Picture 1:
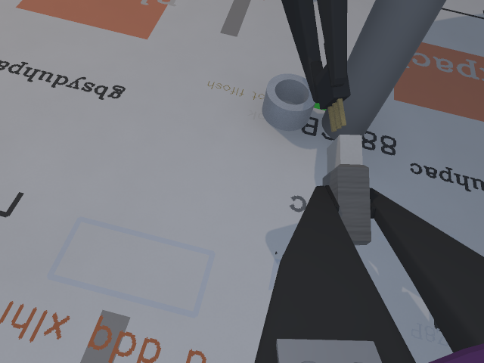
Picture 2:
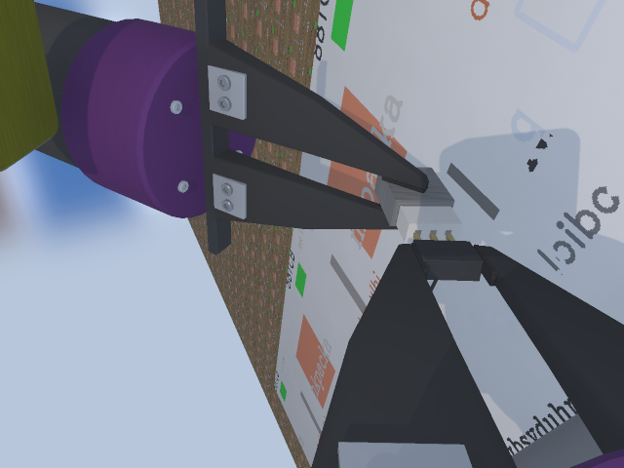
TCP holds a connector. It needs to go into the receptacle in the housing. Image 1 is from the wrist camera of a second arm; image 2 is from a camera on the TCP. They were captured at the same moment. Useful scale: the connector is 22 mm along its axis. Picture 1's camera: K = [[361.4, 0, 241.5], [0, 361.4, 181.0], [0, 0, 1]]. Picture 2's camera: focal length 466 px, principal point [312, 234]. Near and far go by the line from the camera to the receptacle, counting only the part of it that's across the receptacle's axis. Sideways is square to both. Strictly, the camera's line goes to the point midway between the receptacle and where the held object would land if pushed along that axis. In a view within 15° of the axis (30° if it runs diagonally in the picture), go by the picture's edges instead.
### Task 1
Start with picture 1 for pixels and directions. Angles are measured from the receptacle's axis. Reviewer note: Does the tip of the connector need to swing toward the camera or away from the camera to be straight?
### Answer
The tip needs to swing 10° toward the camera.
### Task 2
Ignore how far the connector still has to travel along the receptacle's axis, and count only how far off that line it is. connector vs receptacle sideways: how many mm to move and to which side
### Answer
1.5 mm, right
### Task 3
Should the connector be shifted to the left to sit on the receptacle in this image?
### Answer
No
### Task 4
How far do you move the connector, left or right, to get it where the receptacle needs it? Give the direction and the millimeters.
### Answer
1.5 mm right
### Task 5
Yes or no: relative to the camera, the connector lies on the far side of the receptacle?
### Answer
No
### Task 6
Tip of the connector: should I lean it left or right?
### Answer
Left.
